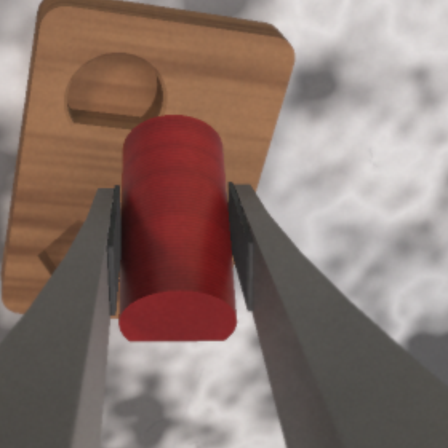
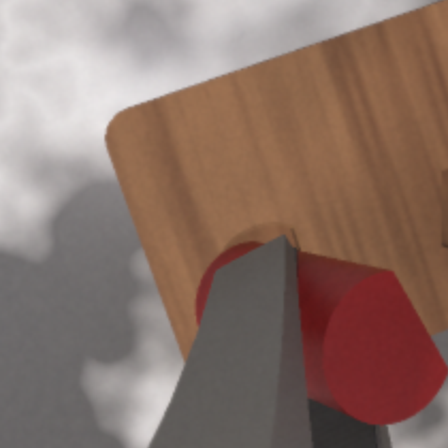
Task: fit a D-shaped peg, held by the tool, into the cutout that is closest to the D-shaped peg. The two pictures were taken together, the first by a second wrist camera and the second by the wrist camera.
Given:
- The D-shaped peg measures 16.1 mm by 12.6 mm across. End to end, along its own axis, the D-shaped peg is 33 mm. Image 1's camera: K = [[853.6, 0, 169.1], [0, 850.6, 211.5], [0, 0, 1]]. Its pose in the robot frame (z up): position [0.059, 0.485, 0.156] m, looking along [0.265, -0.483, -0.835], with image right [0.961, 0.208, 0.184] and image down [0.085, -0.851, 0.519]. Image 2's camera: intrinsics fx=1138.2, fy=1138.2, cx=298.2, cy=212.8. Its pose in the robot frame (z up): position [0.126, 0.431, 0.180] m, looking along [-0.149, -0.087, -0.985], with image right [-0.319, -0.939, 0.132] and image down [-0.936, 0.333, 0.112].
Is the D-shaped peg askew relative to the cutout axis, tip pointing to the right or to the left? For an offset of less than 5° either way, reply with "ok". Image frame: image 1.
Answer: Right
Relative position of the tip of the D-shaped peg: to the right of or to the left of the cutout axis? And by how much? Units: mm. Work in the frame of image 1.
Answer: Right, 6.3 mm
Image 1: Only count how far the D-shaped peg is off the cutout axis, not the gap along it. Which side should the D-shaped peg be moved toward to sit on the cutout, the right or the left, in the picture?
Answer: left
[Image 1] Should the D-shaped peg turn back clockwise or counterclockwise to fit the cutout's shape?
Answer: clockwise
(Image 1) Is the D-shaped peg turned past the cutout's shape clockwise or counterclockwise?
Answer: counterclockwise
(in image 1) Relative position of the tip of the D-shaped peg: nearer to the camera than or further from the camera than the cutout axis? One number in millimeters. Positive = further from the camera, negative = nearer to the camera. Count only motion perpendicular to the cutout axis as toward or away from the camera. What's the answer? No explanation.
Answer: -1.9
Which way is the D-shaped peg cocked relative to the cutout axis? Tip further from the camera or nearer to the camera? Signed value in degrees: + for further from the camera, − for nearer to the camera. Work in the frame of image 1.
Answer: -15.3
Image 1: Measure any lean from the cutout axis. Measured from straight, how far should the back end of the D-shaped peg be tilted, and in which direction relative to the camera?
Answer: 15.3°, toward the camera
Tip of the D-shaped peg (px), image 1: (172, 151)
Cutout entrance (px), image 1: (116, 101)
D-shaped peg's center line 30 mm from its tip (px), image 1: (177, 308)
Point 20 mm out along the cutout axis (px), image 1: (131, 150)
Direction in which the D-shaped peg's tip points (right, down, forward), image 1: [-0.02, -0.77, 0.64]
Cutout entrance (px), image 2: (274, 285)
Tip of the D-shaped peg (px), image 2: (253, 303)
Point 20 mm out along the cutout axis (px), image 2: (290, 311)
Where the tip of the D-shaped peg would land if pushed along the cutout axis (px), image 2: (235, 268)
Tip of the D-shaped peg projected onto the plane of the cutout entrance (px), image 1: (144, 81)
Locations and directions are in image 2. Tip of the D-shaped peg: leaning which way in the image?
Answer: Left
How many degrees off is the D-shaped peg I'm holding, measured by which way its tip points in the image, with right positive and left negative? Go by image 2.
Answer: -20.5°
